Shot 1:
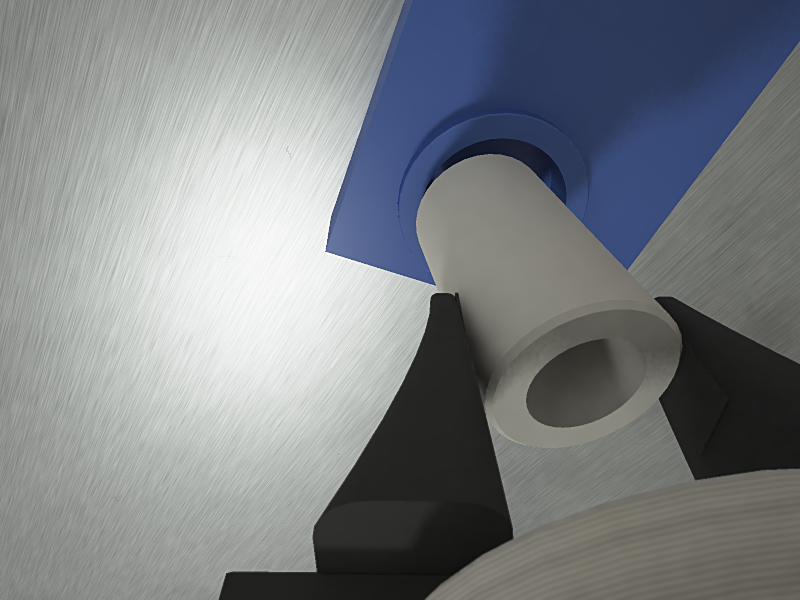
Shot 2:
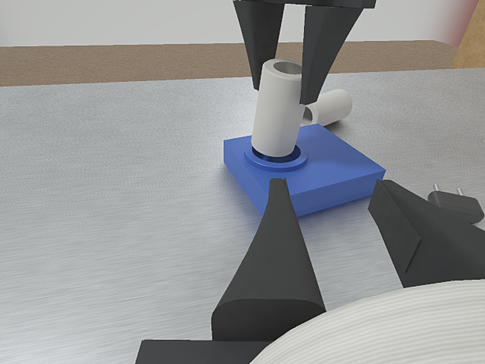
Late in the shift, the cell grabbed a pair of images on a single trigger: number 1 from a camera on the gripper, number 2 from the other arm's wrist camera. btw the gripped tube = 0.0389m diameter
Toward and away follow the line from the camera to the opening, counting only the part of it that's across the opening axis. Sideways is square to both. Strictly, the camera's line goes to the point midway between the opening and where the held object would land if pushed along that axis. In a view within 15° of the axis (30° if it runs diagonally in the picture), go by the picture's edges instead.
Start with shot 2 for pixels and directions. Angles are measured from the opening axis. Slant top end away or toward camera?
away

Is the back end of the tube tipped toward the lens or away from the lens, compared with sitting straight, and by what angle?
Toward the lens, 6°

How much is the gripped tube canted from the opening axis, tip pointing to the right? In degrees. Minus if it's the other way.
-5

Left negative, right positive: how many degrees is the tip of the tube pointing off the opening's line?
-5°

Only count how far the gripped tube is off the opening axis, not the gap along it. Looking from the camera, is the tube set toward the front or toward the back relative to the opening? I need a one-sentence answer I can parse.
It is set toward the back.

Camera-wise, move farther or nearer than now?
Nearer

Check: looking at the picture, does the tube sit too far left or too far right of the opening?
Too far left
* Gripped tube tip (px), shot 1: (480, 218)
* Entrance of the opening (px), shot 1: (493, 210)
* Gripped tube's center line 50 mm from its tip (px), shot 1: (548, 325)
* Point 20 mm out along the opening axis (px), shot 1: (507, 243)
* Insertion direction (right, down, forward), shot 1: [-0.04, -0.58, 0.81]
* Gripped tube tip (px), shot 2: (272, 143)
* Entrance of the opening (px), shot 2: (276, 149)
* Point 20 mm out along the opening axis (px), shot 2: (278, 129)
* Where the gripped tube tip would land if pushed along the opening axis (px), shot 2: (272, 148)
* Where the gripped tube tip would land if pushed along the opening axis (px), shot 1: (478, 211)
